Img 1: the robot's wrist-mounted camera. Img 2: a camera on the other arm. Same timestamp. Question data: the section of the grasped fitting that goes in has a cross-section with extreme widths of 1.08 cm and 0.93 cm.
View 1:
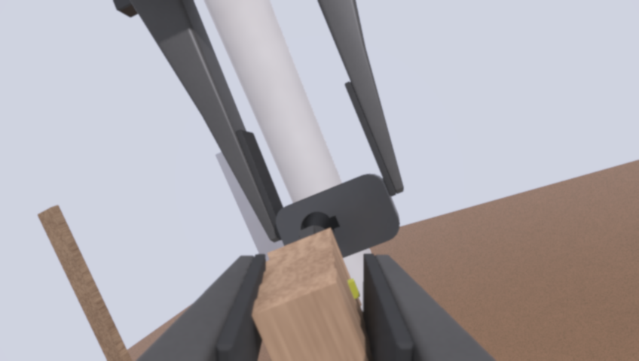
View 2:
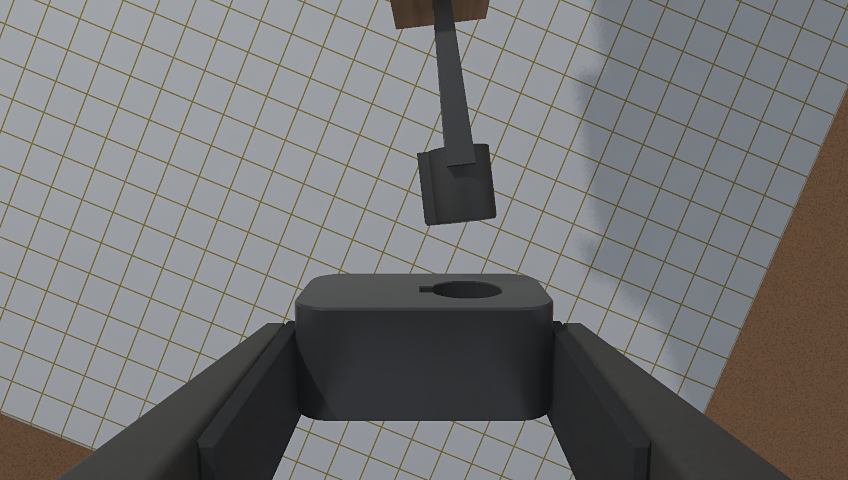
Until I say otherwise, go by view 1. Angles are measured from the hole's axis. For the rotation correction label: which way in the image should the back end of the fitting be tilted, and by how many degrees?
Left, 10°
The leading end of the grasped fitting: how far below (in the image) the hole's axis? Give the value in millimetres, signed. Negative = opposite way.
+2.2
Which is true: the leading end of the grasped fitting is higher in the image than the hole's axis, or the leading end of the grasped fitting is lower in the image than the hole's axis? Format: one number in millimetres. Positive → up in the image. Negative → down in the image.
-2.2
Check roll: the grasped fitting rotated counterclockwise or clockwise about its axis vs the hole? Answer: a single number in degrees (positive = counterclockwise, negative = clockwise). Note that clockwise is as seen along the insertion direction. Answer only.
-1
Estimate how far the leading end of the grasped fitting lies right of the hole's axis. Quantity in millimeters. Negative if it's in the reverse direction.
+0.8
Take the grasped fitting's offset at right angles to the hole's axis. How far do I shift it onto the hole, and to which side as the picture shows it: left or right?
0.8 mm to the left
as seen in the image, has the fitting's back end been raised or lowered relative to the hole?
it's been lowered.
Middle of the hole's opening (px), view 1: (317, 229)
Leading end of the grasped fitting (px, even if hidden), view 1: (314, 240)
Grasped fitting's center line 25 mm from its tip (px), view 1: (314, 267)
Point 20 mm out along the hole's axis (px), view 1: (305, 238)
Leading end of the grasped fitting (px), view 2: (466, 221)
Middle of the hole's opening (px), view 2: (466, 289)
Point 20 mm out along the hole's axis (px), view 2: (467, 153)
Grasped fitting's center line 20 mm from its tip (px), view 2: (450, 89)
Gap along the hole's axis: 9.9 mm
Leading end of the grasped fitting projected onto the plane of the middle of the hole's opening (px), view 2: (465, 285)
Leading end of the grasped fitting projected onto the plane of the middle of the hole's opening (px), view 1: (320, 236)
